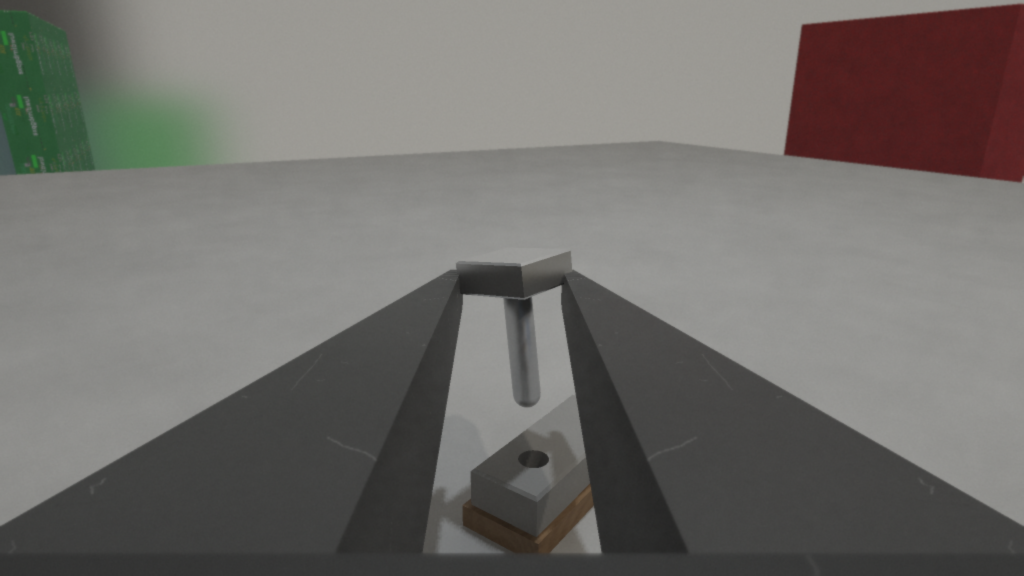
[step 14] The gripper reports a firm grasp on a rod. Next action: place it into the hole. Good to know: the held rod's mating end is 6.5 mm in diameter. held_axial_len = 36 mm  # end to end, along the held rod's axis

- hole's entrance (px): [533, 459]
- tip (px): [528, 406]
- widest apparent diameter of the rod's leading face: 13 px
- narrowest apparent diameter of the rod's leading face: 5 px
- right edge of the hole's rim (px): [549, 459]
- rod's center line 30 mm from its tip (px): [515, 279]
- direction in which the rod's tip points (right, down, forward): [0.09, 0.97, 0.21]
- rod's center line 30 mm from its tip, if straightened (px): [529, 283]
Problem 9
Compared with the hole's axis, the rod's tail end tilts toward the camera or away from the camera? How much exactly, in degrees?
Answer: away, 6°
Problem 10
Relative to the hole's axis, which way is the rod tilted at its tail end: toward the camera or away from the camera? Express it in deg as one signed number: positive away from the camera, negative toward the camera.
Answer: 6
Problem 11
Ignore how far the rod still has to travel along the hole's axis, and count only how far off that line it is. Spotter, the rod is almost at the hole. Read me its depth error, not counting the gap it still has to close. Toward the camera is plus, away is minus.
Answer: -7 mm
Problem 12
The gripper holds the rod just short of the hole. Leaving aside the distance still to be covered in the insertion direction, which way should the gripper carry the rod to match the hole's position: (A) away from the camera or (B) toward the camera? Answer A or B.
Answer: B
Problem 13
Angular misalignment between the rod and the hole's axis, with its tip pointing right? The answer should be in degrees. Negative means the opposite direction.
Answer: 6
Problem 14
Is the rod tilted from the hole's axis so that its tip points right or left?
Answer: right
